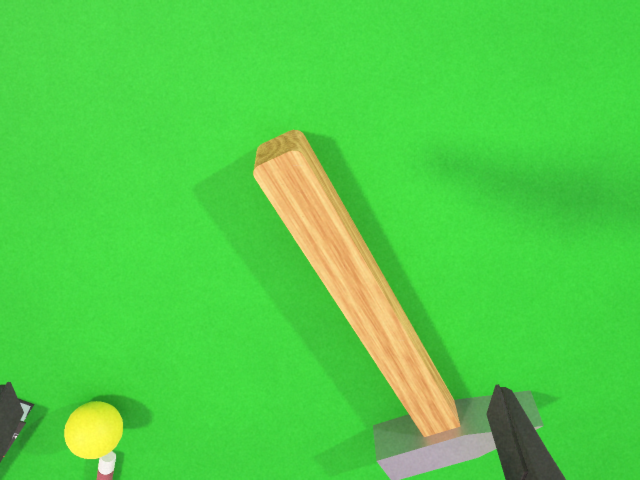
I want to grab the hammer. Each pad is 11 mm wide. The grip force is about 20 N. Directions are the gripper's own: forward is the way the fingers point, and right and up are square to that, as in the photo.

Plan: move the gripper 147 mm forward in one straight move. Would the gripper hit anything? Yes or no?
No
